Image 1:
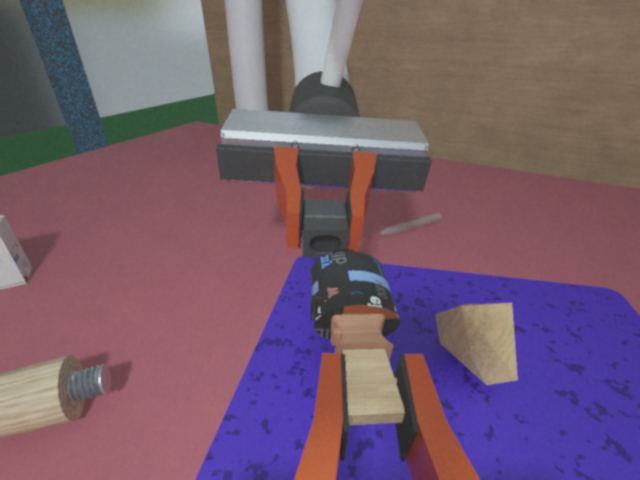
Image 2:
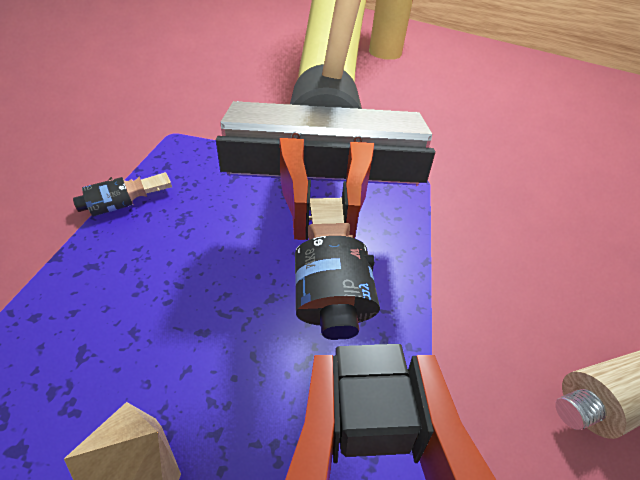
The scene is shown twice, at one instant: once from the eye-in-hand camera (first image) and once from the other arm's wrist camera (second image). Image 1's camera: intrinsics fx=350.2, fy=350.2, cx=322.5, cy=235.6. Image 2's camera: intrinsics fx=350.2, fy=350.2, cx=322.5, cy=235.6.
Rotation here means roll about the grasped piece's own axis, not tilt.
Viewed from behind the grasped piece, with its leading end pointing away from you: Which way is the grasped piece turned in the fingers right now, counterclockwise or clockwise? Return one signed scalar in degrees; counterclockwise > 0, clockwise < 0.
-2

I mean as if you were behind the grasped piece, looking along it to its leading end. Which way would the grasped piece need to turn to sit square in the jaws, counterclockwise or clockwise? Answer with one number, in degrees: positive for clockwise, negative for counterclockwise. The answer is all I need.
-2

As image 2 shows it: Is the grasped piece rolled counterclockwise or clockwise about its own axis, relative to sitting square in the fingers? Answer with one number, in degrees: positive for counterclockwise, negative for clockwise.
2

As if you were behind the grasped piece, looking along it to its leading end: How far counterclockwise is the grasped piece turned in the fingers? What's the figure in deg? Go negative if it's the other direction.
-2
